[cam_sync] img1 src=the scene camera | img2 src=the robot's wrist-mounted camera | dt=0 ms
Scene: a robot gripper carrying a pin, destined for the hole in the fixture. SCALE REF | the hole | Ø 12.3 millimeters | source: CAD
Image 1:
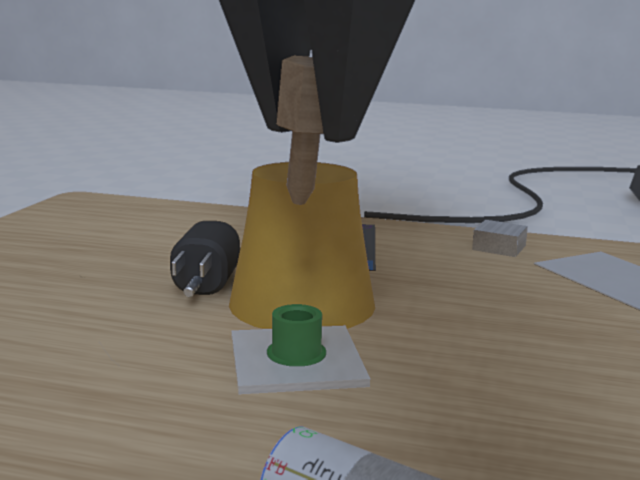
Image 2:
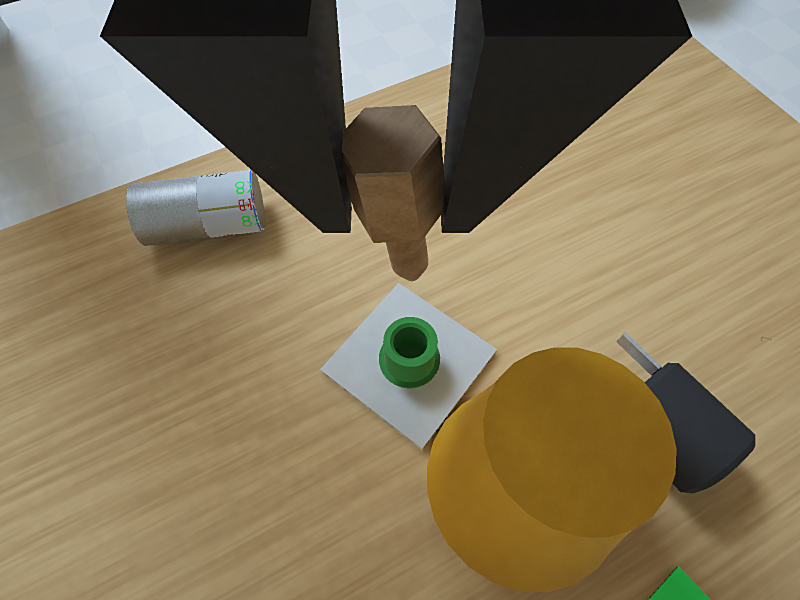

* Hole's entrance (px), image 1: (297, 313)
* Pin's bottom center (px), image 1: (298, 202)
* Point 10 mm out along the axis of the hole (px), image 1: (297, 289)
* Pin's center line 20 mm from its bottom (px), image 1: (304, 150)
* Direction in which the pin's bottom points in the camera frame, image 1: [-0.11, 0.92, 0.38]
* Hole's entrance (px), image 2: (410, 341)
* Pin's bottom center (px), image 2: (412, 273)
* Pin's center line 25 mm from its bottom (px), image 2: (401, 219)
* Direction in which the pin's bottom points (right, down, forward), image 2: [0.13, 0.48, 0.87]
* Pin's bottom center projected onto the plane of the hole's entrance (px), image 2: (408, 339)
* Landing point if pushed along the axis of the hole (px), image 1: (296, 314)
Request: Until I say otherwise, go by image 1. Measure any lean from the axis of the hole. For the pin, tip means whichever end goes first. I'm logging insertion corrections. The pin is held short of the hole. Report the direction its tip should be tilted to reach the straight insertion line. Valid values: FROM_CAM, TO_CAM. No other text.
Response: TO_CAM
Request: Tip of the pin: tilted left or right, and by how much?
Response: Left by 5°
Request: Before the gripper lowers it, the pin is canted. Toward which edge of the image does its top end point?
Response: Right
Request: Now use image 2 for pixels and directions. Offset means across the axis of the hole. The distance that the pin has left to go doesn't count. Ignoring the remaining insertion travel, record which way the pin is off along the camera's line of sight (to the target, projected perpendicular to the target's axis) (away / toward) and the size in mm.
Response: Away, 1 mm
